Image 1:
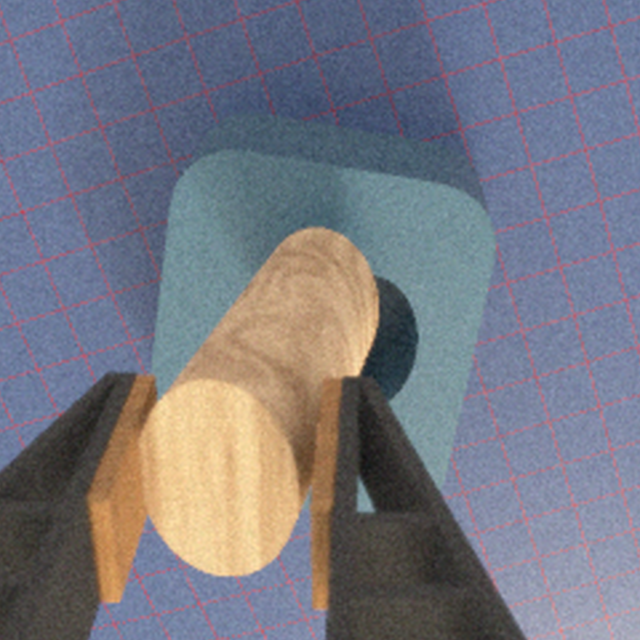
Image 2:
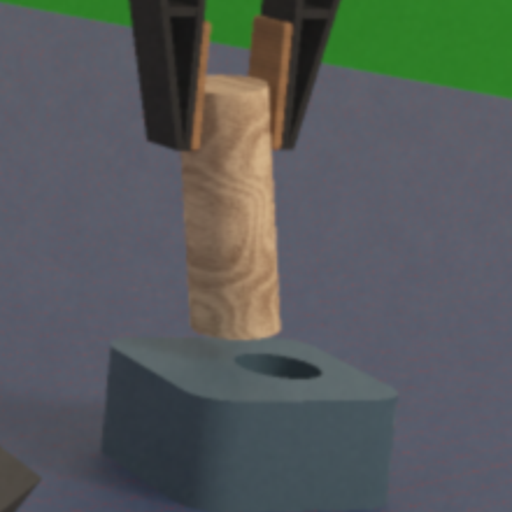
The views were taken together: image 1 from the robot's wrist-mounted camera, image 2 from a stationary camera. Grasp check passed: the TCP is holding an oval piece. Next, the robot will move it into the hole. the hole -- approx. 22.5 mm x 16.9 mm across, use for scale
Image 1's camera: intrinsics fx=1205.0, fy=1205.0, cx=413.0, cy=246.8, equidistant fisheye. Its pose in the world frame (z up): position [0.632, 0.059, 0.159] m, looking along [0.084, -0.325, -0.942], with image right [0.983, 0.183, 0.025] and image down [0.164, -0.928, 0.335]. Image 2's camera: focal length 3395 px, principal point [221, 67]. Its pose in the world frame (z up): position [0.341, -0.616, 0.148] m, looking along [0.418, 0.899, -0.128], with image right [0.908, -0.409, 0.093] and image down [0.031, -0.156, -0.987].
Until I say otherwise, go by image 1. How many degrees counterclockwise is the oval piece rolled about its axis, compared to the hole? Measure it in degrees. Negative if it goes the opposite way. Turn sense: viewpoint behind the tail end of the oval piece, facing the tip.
+9
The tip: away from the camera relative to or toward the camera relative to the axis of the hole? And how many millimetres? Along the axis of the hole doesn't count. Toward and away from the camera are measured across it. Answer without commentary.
8.5 mm toward
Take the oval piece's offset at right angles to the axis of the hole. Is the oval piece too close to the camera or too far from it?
Too close
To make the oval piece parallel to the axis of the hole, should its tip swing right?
No
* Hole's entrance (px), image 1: [358, 346]
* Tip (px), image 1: [318, 305]
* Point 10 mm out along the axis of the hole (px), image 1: [357, 376]
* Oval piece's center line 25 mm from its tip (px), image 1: [276, 379]
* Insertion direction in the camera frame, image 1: [-0.02, -0.33, 0.94]
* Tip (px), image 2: [235, 326]
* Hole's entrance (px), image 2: [278, 366]
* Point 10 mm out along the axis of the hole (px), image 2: [282, 317]
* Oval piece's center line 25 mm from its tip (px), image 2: [228, 207]
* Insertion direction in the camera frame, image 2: [-0.09, 0.99, 0.13]
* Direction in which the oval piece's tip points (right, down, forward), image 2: [0.05, 0.98, 0.19]
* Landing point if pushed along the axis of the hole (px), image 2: [232, 357]
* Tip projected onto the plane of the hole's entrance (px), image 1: [321, 288]
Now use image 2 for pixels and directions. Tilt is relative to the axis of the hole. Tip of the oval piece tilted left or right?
Right
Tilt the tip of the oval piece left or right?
Left
